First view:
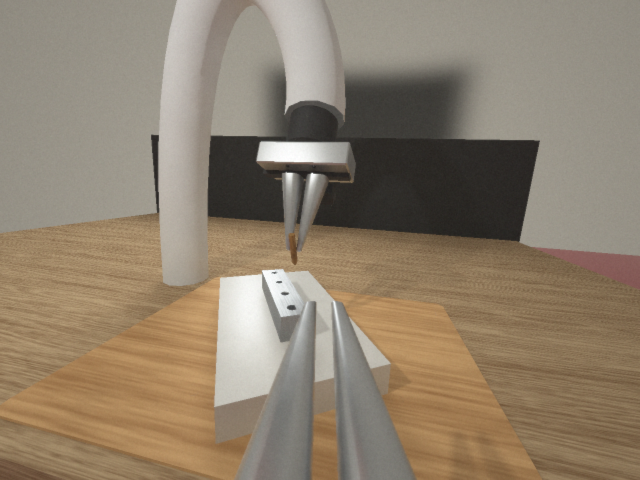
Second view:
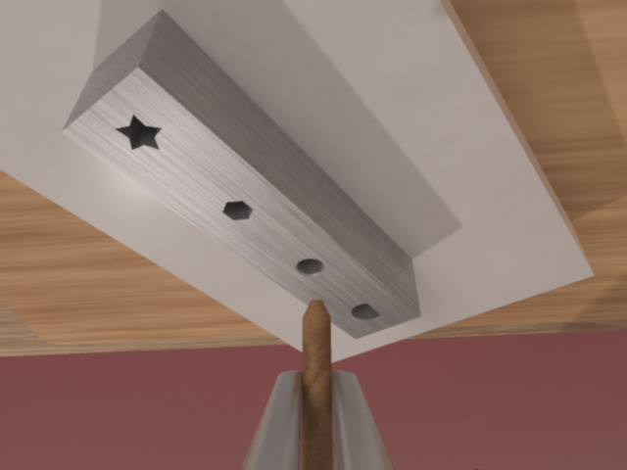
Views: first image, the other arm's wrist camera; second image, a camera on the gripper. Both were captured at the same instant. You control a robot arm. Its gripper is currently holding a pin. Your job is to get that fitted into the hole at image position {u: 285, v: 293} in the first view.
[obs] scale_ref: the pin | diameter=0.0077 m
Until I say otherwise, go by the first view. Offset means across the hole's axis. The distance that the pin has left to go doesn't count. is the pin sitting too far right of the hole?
yes
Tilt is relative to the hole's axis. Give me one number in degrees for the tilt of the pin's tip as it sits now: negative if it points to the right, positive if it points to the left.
-7°
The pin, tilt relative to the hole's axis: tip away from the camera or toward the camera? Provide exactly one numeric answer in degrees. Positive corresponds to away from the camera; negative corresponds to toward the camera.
17
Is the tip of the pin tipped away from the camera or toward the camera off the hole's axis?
away
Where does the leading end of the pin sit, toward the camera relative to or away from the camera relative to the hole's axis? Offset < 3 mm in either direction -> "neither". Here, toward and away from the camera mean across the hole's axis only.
away
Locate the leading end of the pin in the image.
(295, 264)
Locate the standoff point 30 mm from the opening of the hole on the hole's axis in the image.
(285, 269)
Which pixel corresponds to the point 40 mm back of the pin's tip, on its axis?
(291, 236)
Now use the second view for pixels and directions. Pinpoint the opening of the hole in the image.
(310, 267)
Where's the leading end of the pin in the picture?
(316, 300)
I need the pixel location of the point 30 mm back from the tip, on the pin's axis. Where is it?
(317, 418)
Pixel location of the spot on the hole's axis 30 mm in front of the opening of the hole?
(309, 346)
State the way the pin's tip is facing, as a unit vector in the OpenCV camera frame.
[0.00, -0.93, 0.37]
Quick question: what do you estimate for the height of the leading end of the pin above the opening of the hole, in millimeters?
29.2 mm
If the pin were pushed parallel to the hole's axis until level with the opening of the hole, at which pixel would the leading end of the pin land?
(316, 220)
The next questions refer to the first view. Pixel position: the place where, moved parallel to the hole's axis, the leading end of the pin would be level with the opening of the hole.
(294, 286)
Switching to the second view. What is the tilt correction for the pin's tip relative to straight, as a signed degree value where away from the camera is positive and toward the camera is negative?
+18°
